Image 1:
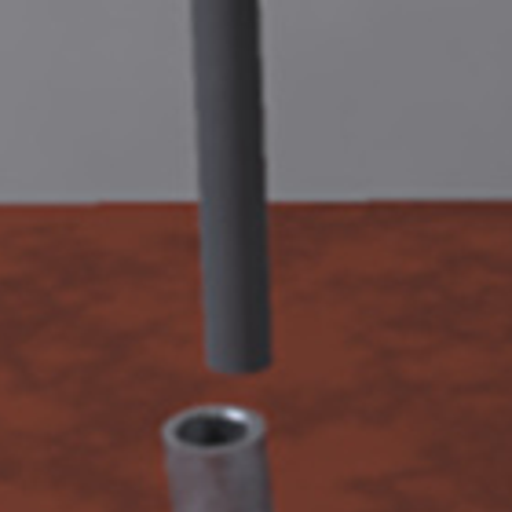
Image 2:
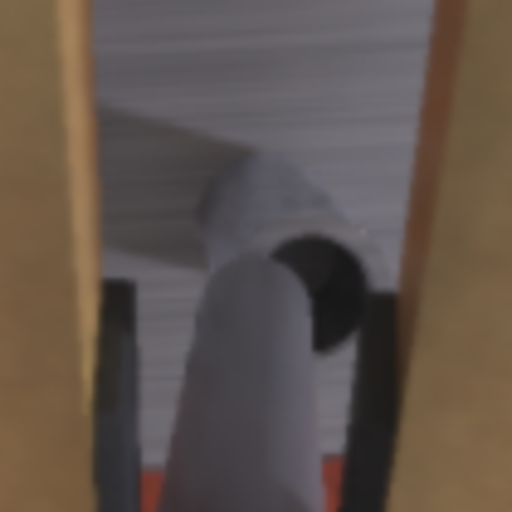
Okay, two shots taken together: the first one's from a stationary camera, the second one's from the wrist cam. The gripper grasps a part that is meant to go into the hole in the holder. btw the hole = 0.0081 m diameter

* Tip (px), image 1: (239, 361)
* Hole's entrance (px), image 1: (213, 429)
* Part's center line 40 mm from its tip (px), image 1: (225, 19)
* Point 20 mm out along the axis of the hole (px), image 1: (194, 268)
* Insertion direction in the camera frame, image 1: [-0.01, 0.82, 0.57]
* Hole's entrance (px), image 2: (311, 295)
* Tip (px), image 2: (254, 312)
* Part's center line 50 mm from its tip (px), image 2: (243, 468)
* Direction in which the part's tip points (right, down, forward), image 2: [0.02, -0.26, 0.97]
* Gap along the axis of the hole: 7 mm
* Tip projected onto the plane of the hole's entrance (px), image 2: (247, 297)
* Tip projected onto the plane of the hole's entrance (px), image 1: (246, 416)

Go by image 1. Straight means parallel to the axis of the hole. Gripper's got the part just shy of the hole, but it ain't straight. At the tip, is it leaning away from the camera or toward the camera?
Toward

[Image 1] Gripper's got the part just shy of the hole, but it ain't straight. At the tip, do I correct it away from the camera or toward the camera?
Away

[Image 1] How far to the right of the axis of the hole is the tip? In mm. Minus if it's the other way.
4
